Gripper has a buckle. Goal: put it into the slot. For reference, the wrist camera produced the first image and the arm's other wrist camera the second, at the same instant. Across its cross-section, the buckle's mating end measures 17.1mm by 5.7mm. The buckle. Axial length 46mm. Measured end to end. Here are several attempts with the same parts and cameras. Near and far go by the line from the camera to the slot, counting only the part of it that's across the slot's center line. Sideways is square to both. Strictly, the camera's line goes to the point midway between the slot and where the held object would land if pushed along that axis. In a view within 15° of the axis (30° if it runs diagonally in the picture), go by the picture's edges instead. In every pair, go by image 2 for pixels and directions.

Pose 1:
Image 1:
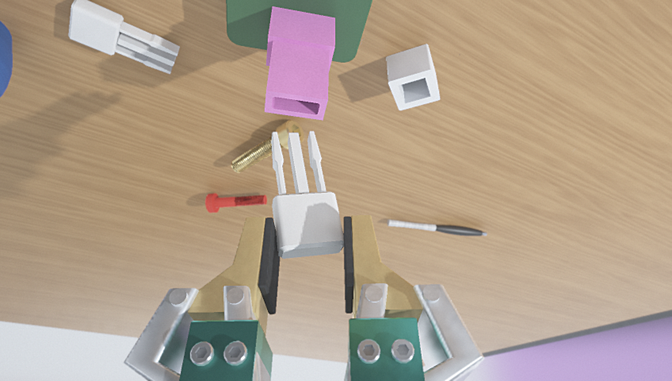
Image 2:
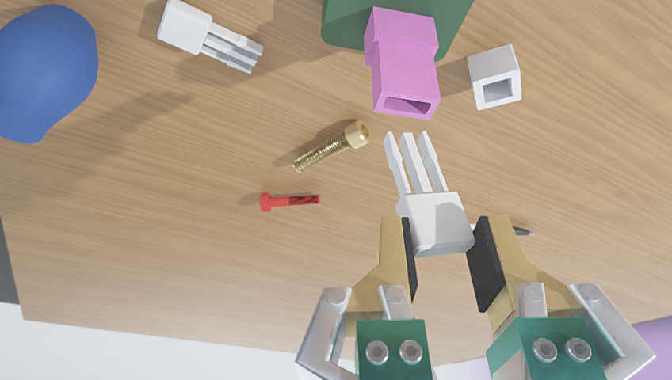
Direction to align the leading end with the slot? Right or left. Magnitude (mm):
Right, 2.0 mm

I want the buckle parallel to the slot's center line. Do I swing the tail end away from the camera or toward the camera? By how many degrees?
Toward, 4 deg

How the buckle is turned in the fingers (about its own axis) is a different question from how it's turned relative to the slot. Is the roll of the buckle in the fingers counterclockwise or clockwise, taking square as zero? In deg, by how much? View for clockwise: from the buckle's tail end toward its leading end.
Clockwise, 12 deg

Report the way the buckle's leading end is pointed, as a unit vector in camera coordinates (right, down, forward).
[-0.18, -0.85, 0.49]

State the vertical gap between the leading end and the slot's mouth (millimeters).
10.6 mm

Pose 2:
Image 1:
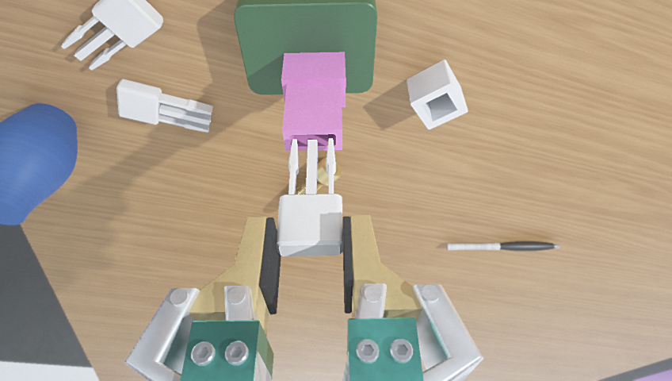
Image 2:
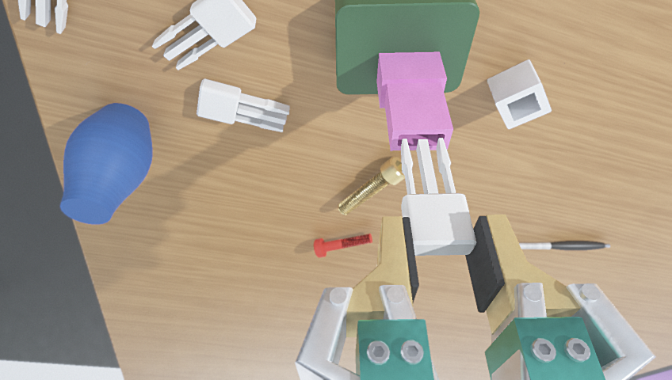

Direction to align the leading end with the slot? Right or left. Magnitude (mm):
0.0 mm

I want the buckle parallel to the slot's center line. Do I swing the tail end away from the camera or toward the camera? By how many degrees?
0 deg

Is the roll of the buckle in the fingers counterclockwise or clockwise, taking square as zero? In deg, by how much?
0 deg

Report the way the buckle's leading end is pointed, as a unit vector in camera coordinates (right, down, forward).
[-0.01, -0.79, 0.61]

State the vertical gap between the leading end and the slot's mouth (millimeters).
1.9 mm

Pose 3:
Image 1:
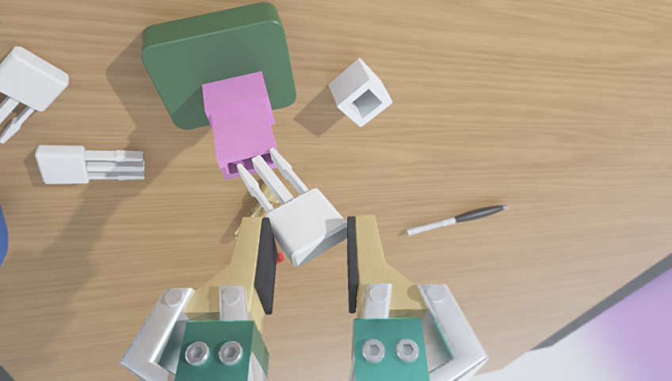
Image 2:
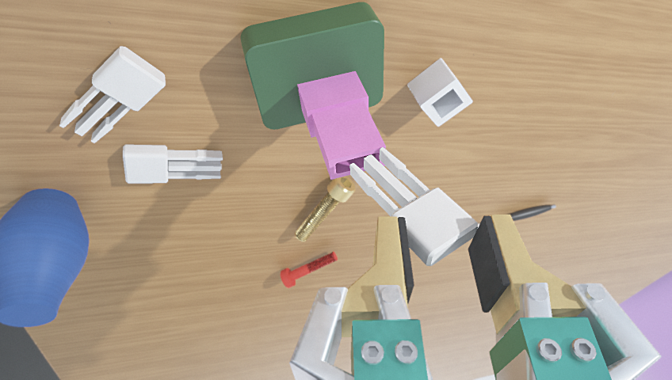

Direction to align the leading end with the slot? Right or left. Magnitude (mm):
Left, 3.5 mm

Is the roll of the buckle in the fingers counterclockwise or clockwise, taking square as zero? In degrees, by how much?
Counterclockwise, 2 deg

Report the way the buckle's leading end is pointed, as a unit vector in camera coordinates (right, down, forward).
[-0.55, -0.62, 0.55]

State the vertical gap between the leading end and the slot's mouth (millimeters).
2.7 mm

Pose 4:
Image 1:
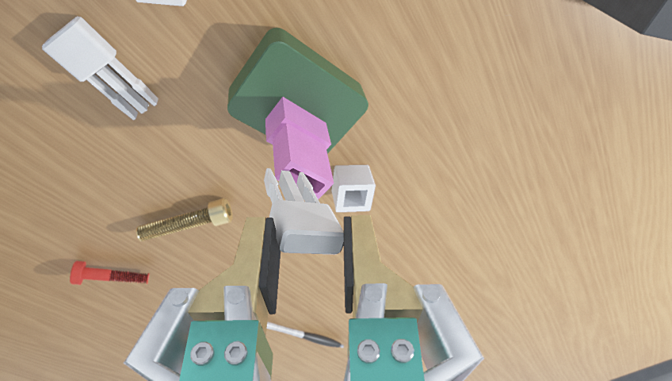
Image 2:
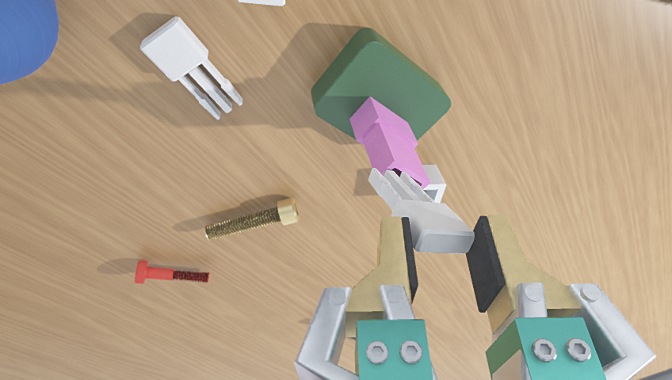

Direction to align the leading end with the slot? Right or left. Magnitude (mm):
Right, 5.7 mm

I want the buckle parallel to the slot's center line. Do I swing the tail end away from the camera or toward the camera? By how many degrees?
Away, 7 deg

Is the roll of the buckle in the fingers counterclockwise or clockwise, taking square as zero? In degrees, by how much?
Clockwise, 17 deg

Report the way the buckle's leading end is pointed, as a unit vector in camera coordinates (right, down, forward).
[-0.30, -0.49, 0.82]

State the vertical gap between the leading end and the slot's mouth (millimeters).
3.0 mm

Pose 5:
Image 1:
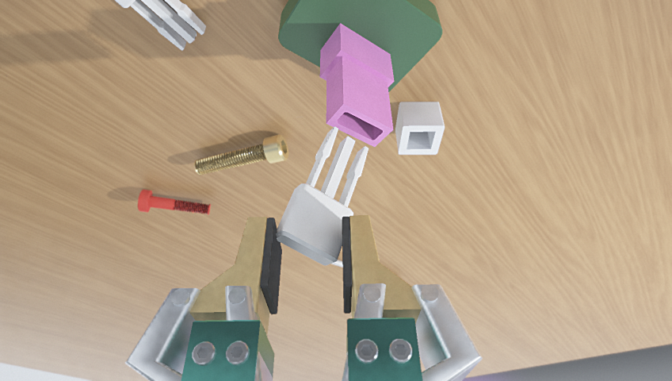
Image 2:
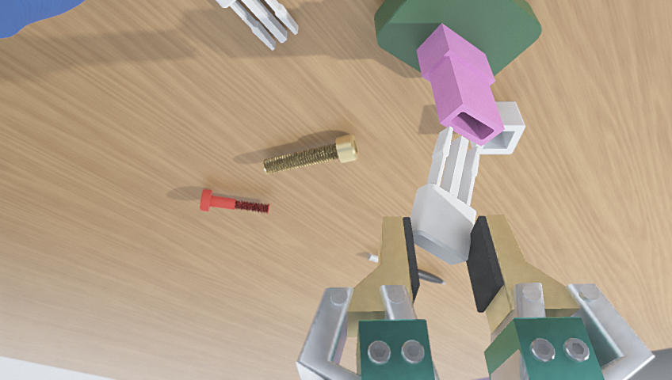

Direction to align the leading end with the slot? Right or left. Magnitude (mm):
Right, 5.6 mm

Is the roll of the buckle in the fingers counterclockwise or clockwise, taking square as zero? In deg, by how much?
Clockwise, 31 deg

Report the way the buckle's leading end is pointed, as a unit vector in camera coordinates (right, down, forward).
[0.31, -0.81, 0.49]

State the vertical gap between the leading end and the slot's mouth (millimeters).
3.4 mm
